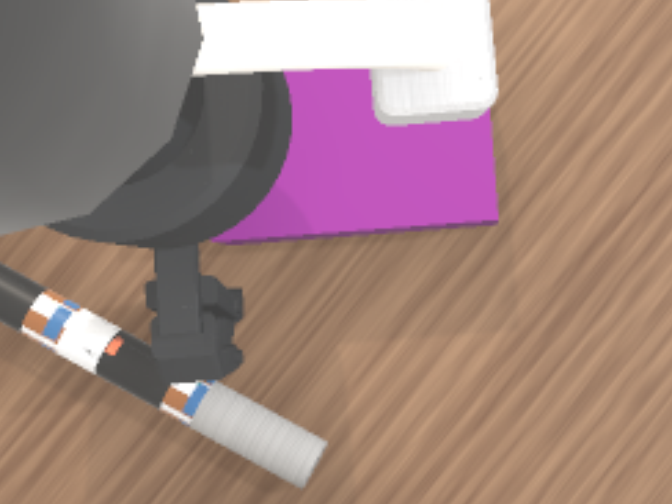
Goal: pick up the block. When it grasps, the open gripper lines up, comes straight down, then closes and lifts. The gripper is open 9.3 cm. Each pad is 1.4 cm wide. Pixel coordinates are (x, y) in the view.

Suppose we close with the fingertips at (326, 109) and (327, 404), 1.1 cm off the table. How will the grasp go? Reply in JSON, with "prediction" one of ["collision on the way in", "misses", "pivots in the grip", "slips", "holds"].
{"prediction": "collision on the way in"}
